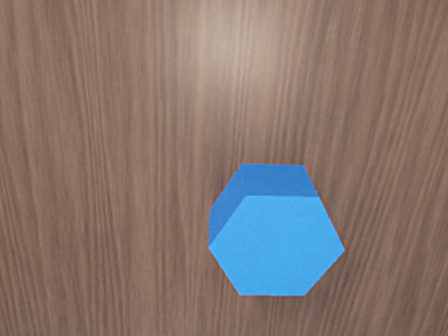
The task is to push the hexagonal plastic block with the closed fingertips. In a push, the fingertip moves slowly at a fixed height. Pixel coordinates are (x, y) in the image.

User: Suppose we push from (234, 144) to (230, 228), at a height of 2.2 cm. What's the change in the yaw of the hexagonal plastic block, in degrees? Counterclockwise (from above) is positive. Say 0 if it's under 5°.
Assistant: 31
